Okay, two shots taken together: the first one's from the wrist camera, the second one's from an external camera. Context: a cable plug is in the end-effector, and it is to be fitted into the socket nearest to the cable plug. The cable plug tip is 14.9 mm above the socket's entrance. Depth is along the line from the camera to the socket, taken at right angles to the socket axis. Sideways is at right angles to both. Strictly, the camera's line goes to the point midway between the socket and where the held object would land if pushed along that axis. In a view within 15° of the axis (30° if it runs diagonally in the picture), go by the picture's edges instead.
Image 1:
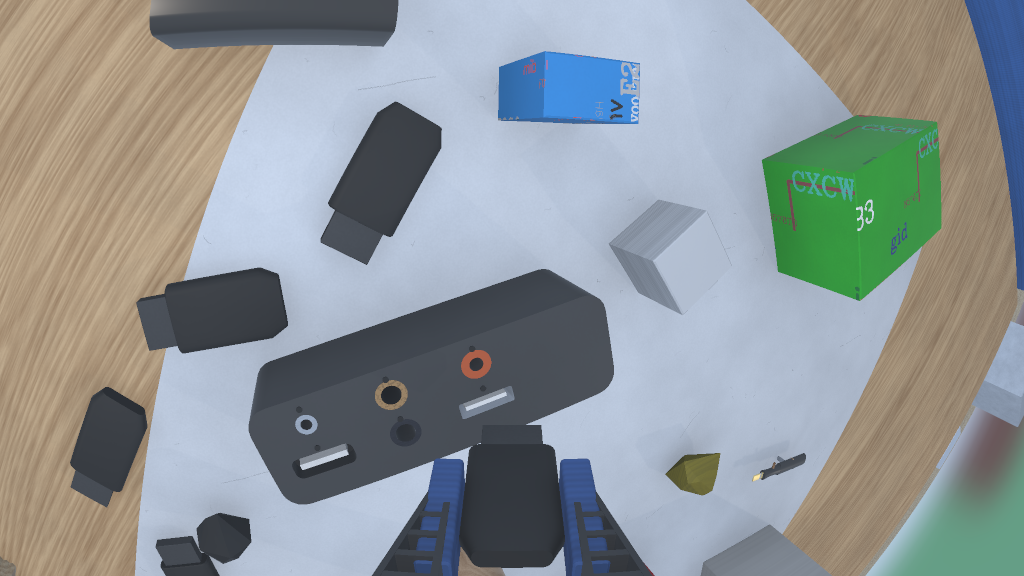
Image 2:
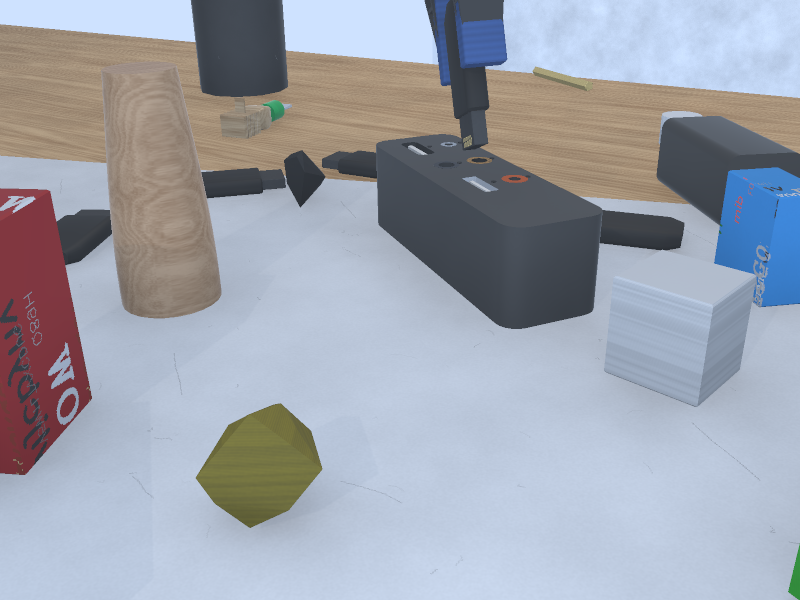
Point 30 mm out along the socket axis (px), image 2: (482, 102)
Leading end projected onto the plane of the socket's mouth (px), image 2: (474, 186)
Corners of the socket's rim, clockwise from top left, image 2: (461, 178), (475, 176), (499, 189), (485, 192)
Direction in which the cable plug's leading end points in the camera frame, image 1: [0.00, -0.33, 0.94]
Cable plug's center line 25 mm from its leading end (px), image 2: (467, 77)
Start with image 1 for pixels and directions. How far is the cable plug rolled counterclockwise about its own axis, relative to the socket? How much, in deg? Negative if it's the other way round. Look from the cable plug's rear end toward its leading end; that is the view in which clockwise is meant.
-12.5
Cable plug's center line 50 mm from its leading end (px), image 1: (512, 551)
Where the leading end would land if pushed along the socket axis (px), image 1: (496, 408)
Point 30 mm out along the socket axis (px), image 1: (520, 450)
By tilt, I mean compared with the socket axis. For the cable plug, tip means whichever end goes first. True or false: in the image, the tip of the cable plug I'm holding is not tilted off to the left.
True
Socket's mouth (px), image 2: (480, 183)
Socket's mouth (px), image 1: (487, 402)
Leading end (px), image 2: (475, 147)
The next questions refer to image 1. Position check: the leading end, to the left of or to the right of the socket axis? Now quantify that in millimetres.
Right, 1.2 mm
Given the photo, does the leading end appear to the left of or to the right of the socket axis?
Right
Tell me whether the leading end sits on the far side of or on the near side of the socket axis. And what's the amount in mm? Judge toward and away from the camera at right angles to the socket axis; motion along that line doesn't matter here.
Far side, 4.1 mm
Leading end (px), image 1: (512, 431)
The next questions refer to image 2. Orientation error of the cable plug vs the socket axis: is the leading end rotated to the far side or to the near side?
Near side
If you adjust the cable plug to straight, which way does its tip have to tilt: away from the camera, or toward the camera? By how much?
Away from the camera, 19.5 degrees
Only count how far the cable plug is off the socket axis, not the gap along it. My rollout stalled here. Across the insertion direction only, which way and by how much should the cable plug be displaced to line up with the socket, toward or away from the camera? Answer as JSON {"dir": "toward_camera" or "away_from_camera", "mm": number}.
{"dir": "away_from_camera", "mm": 3.7}
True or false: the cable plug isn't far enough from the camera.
True
